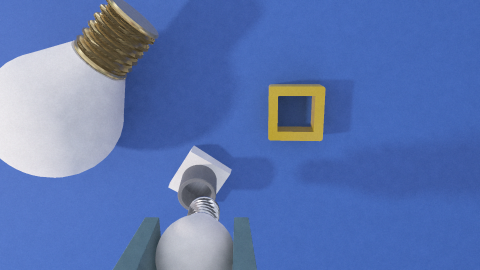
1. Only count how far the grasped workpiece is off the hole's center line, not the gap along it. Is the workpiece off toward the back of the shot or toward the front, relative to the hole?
Toward the front

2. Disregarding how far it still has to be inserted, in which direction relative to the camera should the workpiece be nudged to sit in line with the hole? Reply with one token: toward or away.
away

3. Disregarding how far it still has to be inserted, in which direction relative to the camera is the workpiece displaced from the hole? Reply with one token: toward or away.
toward

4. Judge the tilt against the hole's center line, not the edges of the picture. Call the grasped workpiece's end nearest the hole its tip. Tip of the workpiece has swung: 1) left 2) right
2

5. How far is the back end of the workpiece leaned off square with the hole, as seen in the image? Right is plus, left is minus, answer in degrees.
-3°

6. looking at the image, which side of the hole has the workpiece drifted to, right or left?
right

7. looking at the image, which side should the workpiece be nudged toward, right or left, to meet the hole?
left
